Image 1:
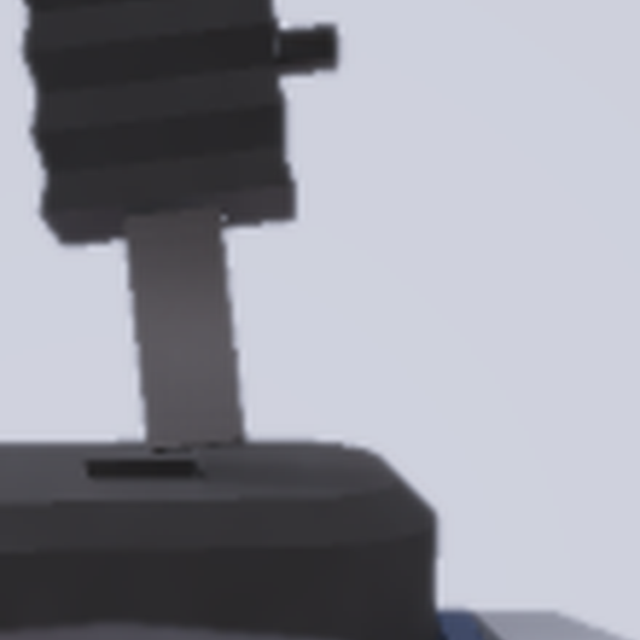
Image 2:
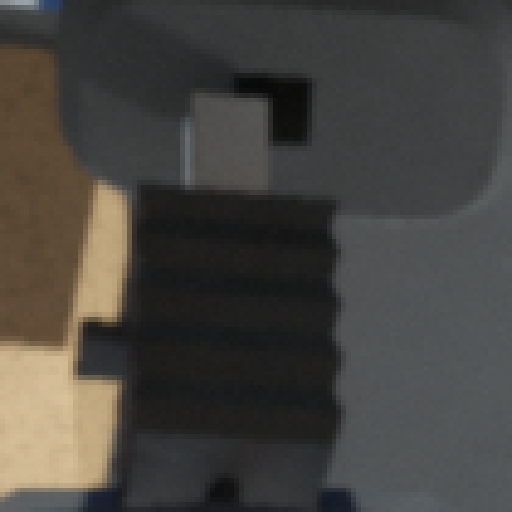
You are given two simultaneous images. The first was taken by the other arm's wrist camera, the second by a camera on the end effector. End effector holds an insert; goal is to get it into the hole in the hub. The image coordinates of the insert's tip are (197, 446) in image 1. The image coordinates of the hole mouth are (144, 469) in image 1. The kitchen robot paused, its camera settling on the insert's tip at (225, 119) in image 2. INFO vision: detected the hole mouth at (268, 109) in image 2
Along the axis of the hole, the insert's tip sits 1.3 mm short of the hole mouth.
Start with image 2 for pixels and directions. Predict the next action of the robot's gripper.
Tilt the insert's tail end 6° left and 13° closer to the camera, pivoting on its tip. Turn it 7° counterclockwise, as seen from its tail end. Shift the insert 3 mm right and 1 mm closer to the camera. Then push it straight in.

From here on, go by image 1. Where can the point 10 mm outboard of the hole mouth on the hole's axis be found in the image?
(144, 297)

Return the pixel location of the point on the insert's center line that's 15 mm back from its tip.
(170, 190)

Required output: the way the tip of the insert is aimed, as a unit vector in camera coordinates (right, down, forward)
[0.11, 0.99, 0.02]

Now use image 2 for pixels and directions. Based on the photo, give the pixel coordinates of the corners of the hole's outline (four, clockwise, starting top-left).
(226, 71), (312, 78), (308, 147), (225, 140)

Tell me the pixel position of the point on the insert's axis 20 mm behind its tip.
(223, 335)

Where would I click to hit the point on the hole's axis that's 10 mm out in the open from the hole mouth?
(257, 192)

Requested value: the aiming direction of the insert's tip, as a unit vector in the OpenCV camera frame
[0.01, -0.87, 0.50]

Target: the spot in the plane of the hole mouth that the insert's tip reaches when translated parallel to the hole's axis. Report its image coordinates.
(227, 109)

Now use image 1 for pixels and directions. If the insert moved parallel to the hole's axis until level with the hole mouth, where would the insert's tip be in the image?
(197, 467)

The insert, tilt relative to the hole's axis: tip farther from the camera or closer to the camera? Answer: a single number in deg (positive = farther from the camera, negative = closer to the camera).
-13

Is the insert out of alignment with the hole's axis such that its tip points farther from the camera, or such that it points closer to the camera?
closer

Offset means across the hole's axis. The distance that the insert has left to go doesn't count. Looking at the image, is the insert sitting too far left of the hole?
No
